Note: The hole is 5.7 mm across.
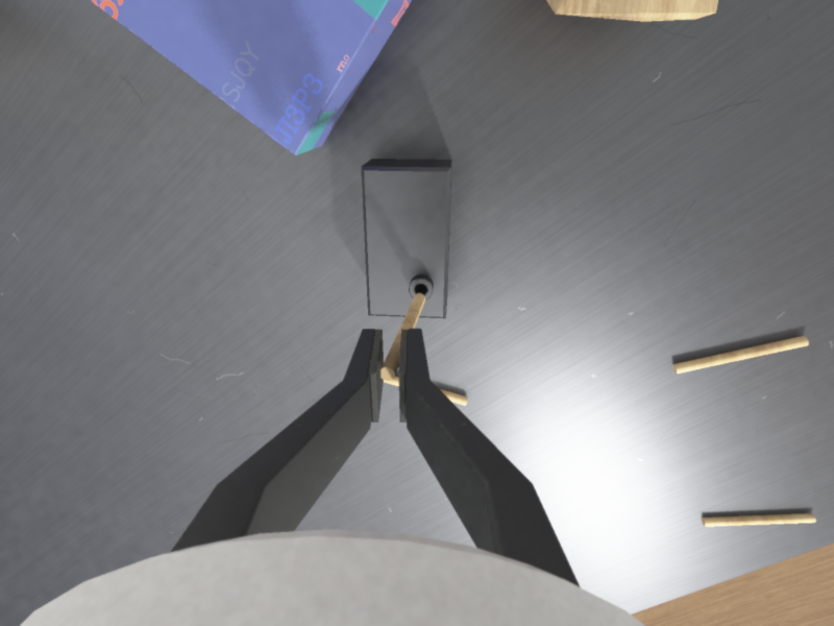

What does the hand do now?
Swing the held component's tail end 5.0° to the right, pivoting on its tip. Move the held component 2.1 mm nearer to the camera. Then slide it straight in.
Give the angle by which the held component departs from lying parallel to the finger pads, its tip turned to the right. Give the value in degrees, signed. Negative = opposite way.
9.9
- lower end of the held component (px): (419, 298)
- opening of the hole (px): (420, 290)
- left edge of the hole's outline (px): (414, 288)
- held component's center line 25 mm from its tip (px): (408, 325)
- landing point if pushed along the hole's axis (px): (420, 294)
